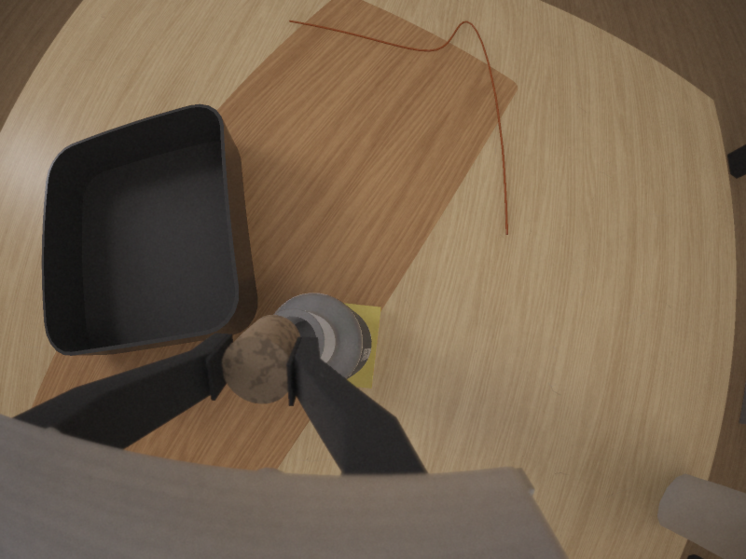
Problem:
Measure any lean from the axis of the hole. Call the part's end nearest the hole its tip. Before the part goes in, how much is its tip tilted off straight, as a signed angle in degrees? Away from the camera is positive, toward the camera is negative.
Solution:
+7°

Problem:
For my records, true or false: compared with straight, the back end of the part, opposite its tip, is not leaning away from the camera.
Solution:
True

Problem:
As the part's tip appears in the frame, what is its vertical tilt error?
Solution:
Tip tilted up

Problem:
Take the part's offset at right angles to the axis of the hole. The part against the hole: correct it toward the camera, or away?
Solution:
away

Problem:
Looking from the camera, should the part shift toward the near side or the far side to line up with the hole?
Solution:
Far side
